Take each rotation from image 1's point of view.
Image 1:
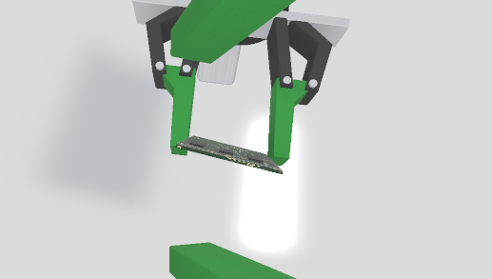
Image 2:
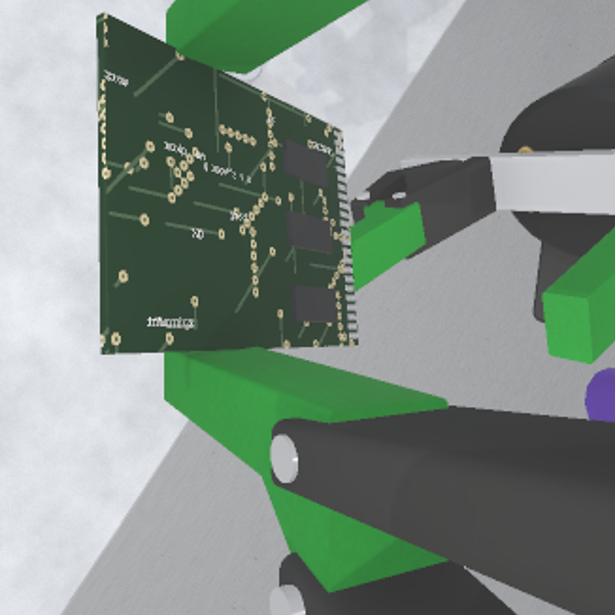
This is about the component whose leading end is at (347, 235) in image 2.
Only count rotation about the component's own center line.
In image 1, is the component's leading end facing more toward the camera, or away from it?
toward
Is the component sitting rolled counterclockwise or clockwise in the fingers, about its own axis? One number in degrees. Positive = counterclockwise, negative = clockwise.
-8
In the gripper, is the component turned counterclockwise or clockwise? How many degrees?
8° clockwise
